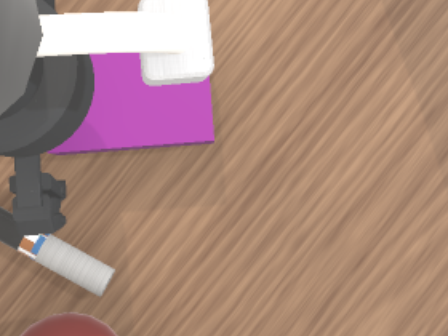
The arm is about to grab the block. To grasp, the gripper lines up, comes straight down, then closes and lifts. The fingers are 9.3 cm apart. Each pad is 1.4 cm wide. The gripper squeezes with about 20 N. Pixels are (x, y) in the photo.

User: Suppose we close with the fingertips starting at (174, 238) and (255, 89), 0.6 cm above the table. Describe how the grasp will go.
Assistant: A finger catches its edge, and pushes it aside.
